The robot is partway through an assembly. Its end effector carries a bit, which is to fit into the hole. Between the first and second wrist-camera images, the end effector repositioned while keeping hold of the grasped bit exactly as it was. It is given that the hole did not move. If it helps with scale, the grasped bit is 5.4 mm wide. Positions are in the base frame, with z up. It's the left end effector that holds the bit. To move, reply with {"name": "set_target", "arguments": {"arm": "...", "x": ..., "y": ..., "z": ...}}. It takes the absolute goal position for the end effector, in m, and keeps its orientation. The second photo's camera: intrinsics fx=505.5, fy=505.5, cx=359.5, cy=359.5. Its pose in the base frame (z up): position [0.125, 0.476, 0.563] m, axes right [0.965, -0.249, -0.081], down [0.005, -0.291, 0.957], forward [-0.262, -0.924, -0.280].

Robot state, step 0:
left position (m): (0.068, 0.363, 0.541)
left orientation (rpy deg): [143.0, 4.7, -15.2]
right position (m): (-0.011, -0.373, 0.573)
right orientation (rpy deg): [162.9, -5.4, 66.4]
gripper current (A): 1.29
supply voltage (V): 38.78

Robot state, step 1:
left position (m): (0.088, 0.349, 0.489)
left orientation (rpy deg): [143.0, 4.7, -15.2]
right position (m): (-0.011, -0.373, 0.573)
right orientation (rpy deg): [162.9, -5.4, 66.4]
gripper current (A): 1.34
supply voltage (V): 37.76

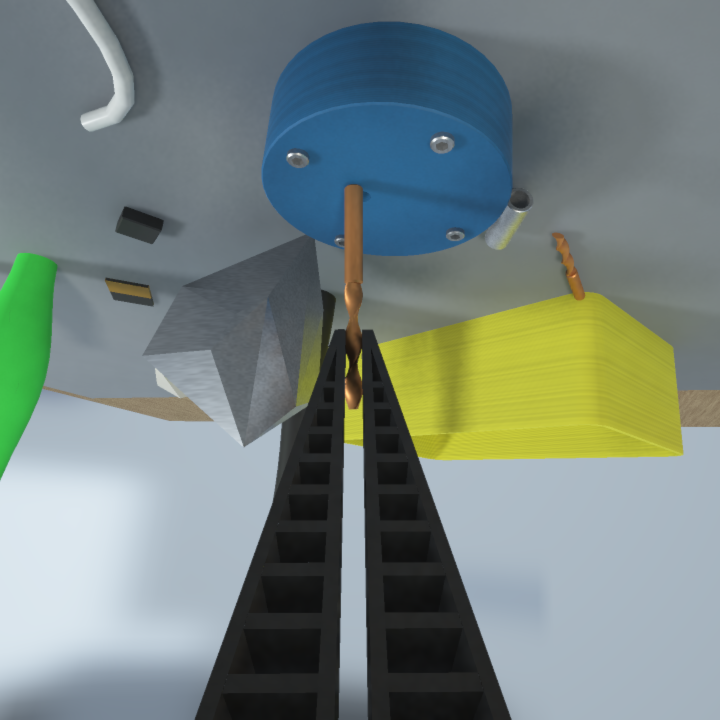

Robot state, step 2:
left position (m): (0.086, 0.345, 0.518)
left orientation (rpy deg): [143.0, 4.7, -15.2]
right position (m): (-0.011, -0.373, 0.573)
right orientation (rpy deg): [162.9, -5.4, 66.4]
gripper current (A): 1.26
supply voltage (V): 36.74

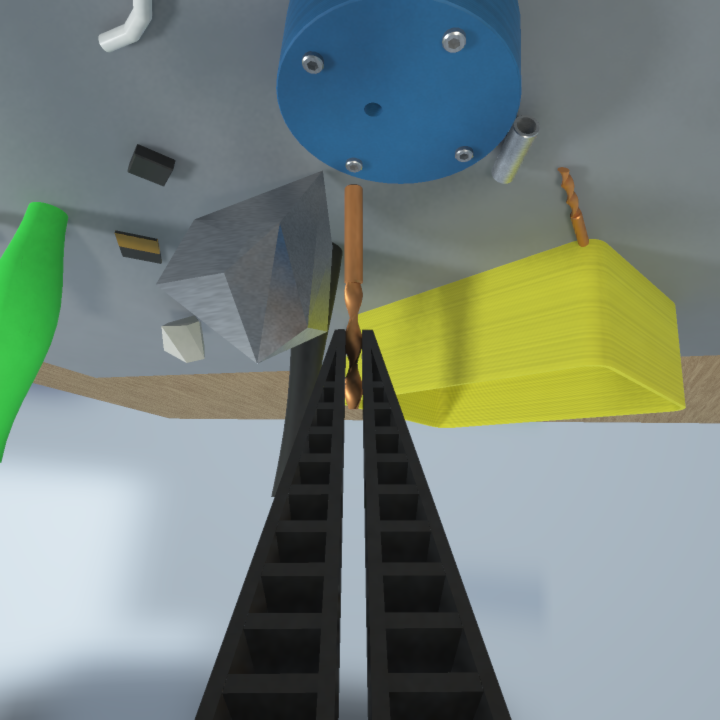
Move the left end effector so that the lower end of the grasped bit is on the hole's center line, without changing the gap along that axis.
{"name": "set_target", "arguments": {"arm": "left", "x": 0.089, "y": 0.342, "z": 0.518}}
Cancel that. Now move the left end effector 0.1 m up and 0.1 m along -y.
{"name": "set_target", "arguments": {"arm": "left", "x": 0.086, "y": 0.245, "z": 0.618}}
